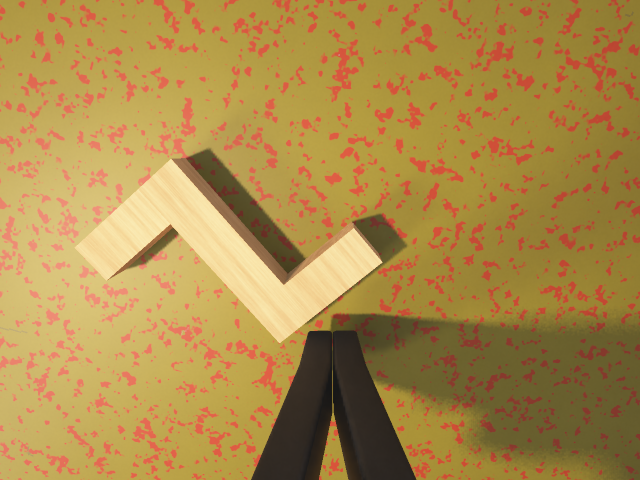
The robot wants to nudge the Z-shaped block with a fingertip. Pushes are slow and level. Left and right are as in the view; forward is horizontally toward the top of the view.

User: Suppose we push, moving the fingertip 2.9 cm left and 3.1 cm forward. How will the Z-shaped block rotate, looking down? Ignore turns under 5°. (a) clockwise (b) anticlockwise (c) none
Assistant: c
